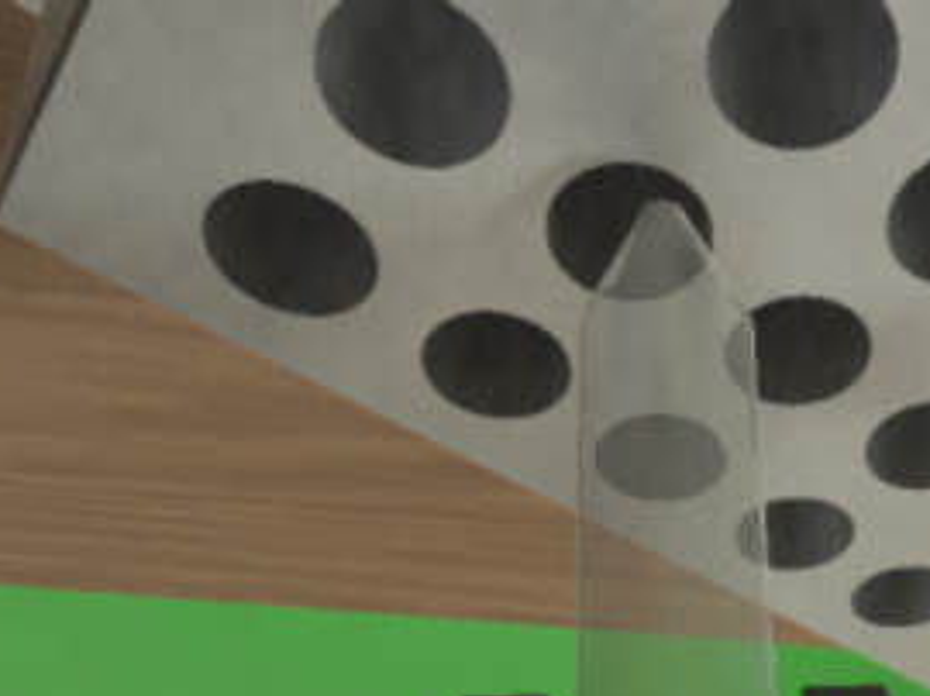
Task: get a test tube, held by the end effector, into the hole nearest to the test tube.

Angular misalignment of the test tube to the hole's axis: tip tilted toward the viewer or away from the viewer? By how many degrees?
toward, 3°
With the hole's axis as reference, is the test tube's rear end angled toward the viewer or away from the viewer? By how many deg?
away, 3°
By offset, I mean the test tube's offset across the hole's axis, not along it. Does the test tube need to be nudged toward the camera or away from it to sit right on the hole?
Away from it
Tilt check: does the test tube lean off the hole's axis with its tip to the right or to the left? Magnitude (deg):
left, 1°
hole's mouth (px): x=629, y=235
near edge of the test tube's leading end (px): x=662, y=199
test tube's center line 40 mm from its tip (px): x=674, y=623
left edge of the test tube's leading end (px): x=641, y=216
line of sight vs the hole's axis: 42°
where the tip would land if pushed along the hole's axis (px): x=662, y=189
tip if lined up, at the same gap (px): x=629, y=263
